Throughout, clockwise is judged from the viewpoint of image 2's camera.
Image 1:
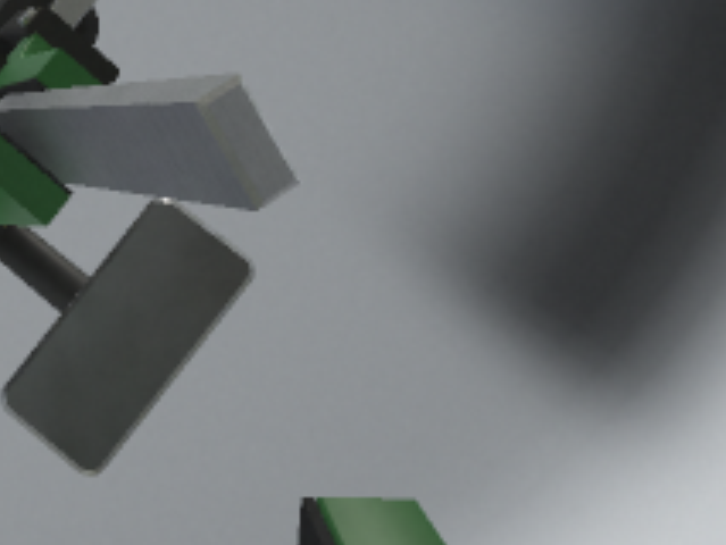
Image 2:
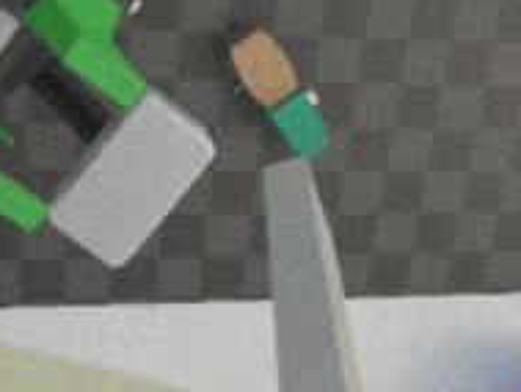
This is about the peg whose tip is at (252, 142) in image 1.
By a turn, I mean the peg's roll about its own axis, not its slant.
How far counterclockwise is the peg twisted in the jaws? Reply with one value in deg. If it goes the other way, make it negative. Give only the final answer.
18
